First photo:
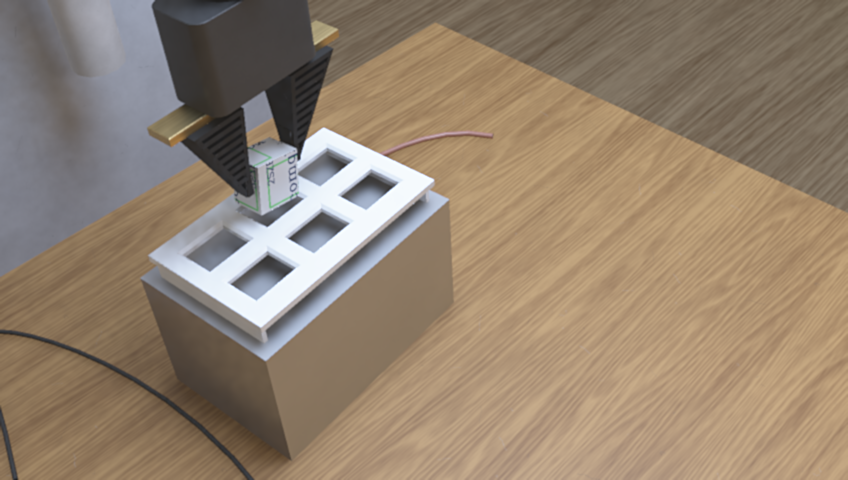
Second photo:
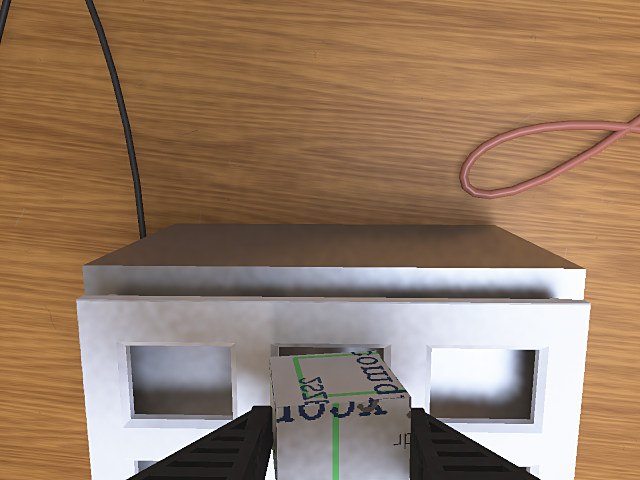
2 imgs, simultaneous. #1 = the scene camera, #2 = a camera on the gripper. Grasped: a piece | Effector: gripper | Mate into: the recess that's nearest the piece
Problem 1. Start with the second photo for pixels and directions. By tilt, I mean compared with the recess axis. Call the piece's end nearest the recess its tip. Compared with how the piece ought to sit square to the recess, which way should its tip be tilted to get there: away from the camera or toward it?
Toward it
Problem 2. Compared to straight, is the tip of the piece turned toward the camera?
No
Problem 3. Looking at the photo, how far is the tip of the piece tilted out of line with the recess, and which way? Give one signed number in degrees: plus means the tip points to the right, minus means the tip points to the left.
-10°
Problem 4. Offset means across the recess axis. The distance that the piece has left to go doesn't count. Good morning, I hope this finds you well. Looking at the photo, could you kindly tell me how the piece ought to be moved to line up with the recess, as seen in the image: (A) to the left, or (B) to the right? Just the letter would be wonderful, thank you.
B
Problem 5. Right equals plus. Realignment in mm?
2.0 mm
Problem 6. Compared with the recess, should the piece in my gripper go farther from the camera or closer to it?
It should go farther from the camera.
